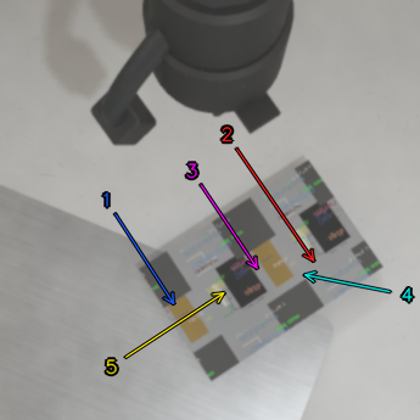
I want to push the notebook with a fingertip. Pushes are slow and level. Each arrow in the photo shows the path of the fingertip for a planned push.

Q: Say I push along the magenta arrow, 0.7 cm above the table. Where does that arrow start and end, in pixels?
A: From [200, 184] to [256, 267]

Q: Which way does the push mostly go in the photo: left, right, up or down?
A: down

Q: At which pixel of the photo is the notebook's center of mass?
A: [260, 269]

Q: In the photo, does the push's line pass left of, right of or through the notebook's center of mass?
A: Through it

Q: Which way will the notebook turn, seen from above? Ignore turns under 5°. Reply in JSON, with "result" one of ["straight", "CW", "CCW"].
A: {"result": "straight"}
